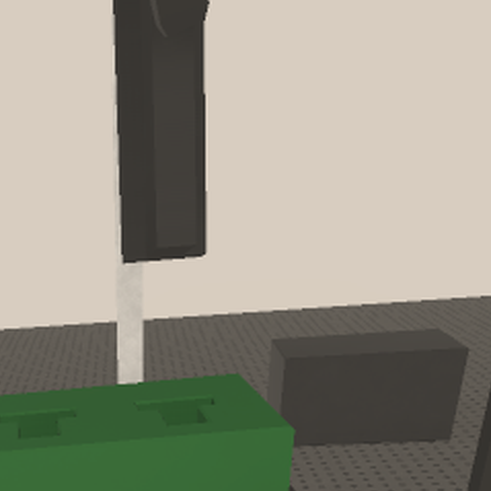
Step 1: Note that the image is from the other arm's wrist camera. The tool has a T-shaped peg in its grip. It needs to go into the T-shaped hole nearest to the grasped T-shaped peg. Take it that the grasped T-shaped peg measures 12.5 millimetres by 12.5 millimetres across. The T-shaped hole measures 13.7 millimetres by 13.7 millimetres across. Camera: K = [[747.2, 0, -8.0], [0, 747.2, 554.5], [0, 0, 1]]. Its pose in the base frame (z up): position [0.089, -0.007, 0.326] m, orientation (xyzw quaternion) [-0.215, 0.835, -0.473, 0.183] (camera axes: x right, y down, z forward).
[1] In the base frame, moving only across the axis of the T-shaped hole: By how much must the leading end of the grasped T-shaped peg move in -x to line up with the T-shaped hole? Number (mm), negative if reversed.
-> -0.6
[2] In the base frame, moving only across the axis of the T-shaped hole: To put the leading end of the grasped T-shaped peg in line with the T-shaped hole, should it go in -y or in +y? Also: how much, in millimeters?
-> -y, 8.3 mm
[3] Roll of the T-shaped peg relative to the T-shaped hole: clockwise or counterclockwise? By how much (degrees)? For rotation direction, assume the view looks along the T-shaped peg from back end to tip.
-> 0 degrees
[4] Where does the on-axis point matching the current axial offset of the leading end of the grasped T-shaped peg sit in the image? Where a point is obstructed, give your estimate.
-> [184, 245]
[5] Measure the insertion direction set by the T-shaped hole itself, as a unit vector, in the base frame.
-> [-0.01, 0.01, -1.00]
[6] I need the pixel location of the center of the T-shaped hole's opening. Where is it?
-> [181, 410]
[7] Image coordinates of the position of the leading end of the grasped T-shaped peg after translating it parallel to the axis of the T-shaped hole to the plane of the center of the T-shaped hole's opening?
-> [166, 426]
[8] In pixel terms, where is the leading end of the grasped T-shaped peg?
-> [168, 253]
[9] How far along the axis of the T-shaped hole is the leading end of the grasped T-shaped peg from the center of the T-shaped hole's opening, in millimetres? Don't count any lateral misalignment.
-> 27.3 mm
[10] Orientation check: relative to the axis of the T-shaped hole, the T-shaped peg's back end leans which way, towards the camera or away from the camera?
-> Away
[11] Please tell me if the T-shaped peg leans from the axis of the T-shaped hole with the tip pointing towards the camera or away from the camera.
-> Towards
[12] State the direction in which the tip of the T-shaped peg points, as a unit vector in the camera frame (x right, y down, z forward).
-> [0.07, 0.97, 0.22]
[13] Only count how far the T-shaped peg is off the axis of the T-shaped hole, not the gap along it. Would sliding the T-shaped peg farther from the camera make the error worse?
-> No
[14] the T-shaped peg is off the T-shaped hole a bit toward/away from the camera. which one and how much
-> toward, 8.0 mm
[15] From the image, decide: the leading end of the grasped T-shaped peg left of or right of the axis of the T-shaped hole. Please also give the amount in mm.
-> Left, 2.3 mm
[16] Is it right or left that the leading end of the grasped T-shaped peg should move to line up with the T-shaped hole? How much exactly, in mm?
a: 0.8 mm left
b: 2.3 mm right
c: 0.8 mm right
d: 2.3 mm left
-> b
